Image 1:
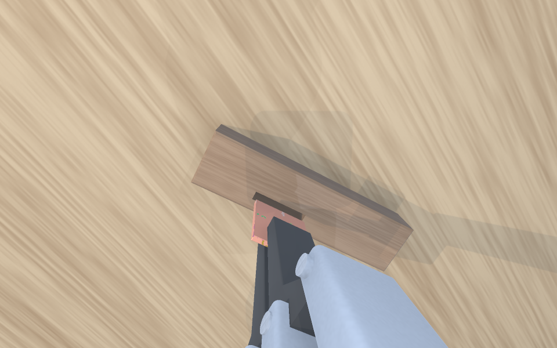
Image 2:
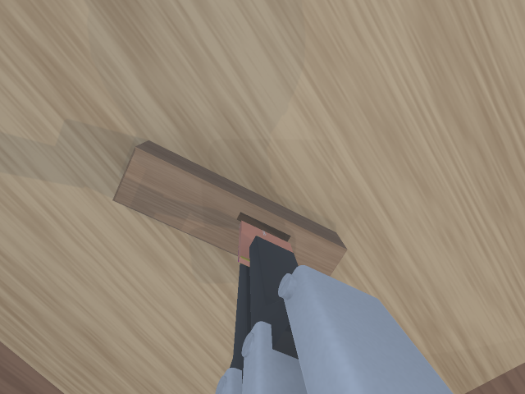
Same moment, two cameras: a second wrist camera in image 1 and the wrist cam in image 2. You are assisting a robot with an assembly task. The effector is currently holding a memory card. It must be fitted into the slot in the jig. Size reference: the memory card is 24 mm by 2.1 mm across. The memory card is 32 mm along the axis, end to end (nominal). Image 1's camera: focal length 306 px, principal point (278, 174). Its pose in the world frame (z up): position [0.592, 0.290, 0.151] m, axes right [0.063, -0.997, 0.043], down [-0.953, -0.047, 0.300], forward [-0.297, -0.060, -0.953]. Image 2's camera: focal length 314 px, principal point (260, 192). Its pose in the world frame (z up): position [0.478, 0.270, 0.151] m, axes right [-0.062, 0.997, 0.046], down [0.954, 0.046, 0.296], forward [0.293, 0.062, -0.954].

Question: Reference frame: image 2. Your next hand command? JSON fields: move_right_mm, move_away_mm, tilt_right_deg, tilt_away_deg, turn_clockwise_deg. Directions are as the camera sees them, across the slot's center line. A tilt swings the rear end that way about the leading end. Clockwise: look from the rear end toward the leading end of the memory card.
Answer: {"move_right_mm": -0.1, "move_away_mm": -0.2, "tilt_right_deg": 0, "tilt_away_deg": 0, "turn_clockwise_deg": 0}
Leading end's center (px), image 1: (279, 212)
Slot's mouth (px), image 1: (279, 207)
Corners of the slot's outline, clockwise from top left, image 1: (256, 191), (305, 215), (301, 222), (252, 199)
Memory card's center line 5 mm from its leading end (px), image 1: (279, 217)
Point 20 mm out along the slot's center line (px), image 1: (281, 227)
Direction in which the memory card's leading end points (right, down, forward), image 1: [-0.04, -0.30, 0.95]
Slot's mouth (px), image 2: (264, 227)
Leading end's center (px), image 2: (265, 233)
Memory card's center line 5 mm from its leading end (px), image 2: (265, 238)
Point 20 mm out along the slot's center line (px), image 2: (266, 248)
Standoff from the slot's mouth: 6.2 mm
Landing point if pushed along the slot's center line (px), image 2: (264, 228)
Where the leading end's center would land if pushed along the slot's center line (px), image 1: (278, 206)
